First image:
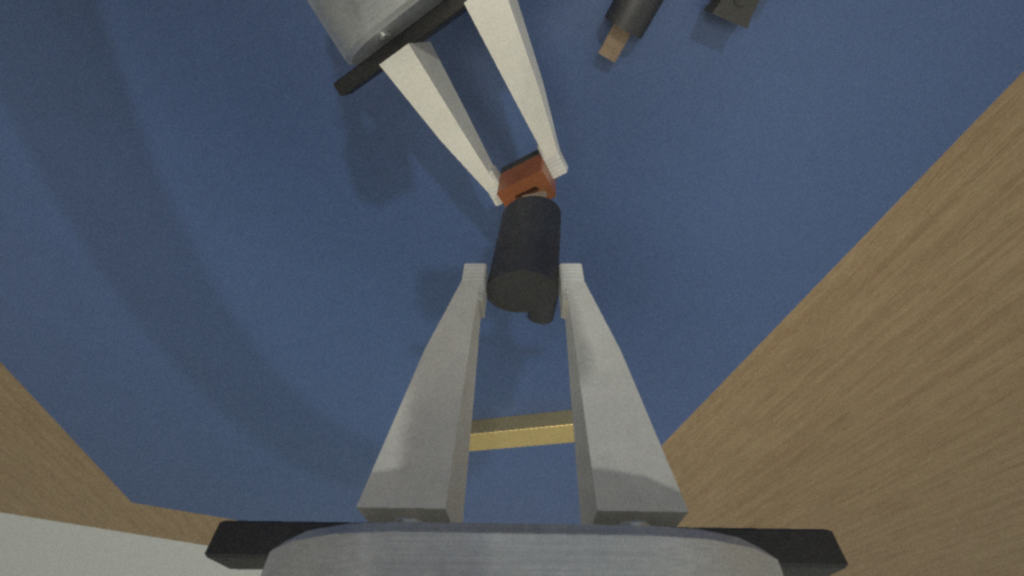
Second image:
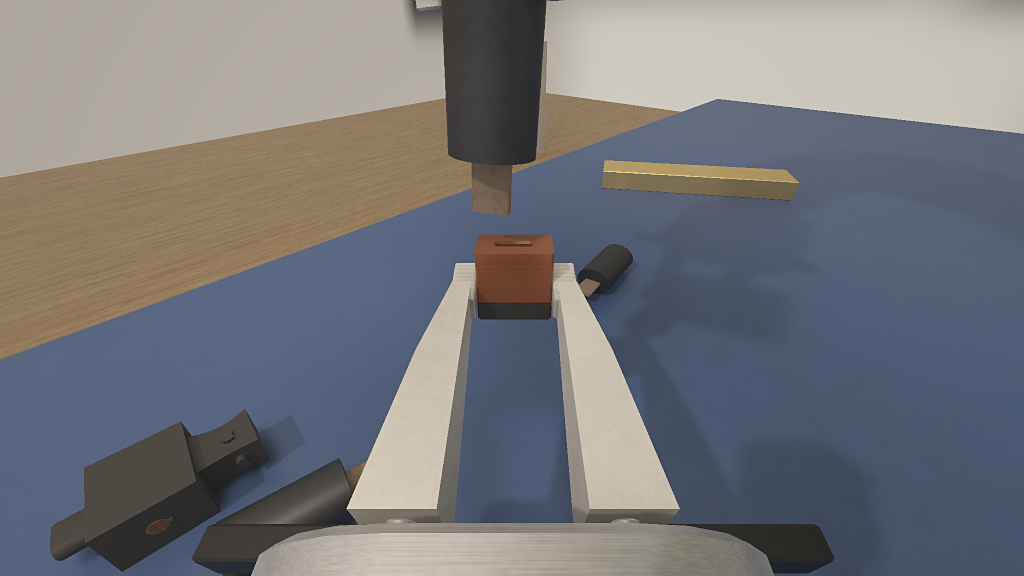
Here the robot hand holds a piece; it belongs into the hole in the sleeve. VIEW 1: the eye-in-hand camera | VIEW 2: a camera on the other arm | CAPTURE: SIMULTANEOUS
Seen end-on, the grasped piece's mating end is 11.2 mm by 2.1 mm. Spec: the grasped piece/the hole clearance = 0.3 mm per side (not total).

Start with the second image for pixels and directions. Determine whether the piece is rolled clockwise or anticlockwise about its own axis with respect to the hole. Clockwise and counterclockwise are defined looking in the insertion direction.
clockwise

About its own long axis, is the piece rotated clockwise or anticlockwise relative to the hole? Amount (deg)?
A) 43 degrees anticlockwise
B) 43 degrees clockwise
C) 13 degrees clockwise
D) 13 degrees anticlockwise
C

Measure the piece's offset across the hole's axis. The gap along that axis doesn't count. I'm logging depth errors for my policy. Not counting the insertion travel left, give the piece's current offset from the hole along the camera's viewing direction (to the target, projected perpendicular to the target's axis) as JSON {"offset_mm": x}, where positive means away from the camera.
{"offset_mm": -4.1}

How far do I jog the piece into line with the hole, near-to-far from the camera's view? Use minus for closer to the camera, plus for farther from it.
+4.1 mm

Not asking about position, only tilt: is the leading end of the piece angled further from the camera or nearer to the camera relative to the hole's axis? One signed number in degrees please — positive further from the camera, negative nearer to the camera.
+1

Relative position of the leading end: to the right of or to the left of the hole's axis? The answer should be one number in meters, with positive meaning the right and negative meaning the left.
-0.0067

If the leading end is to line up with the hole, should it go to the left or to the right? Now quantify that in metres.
right, 0.0067 m

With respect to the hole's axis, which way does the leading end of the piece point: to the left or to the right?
left

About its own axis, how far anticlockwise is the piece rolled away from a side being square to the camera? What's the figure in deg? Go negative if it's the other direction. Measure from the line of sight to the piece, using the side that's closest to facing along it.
-16

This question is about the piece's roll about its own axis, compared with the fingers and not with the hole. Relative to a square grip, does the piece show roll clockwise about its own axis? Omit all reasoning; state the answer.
no
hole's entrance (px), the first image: (526, 194)
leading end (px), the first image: (534, 195)
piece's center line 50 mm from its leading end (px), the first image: (523, 275)
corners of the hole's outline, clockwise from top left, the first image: (514, 197), (536, 186), (539, 191), (516, 202)
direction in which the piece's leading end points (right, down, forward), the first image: [0.10, -0.69, 0.72]
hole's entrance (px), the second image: (514, 243)
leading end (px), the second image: (491, 212)
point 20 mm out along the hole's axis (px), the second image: (514, 179)
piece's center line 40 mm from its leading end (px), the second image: (493, 50)
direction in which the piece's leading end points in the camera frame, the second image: [-0.04, 0.85, 0.52]
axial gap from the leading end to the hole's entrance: 0.0119 m
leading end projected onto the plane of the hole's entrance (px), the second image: (492, 249)
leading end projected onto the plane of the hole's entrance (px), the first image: (534, 180)
